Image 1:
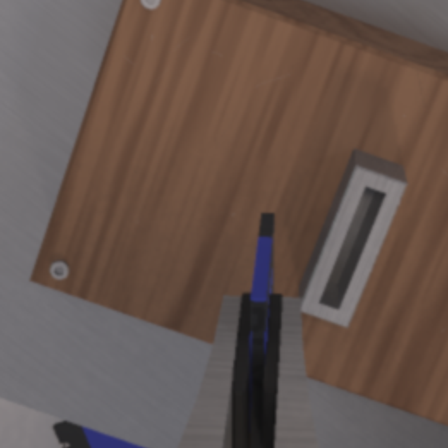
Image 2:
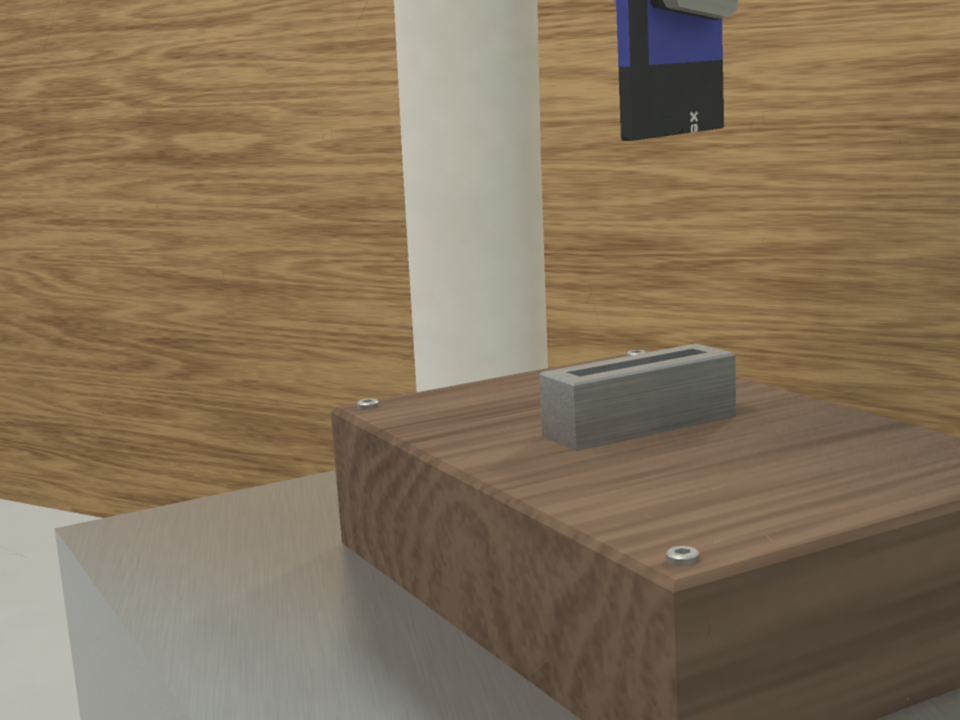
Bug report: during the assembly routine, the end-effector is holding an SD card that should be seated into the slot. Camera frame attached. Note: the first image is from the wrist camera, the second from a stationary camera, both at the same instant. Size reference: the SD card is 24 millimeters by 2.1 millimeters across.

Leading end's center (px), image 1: [267, 282]
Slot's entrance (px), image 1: [352, 249]
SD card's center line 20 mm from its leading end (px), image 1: [261, 340]
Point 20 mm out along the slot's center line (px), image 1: [356, 292]
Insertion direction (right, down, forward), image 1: [0.04, -0.23, 0.97]
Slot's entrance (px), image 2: [638, 362]
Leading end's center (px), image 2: [674, 134]
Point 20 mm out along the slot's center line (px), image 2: [634, 244]
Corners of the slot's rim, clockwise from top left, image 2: [565, 372], [692, 348], [708, 352], [579, 376]
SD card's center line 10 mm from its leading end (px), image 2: [672, 66]
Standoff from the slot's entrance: 38.6 mm
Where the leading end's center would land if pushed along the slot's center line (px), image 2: [681, 385]
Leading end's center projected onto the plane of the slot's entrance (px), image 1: [274, 200]
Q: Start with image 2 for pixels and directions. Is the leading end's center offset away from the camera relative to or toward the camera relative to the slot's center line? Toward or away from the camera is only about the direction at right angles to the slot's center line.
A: Toward
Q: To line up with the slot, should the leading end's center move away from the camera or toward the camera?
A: Away
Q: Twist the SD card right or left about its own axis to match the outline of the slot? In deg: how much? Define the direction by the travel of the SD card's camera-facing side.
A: 19.1° left
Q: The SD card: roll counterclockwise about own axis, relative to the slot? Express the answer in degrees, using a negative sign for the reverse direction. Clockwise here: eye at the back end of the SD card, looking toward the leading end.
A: 19.1
